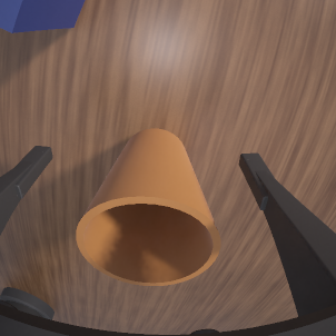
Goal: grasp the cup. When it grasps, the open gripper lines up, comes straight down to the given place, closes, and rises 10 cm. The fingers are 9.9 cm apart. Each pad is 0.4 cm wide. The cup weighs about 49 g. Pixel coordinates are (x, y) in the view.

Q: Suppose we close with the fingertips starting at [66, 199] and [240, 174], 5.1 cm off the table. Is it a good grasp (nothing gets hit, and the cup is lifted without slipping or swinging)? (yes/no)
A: yes
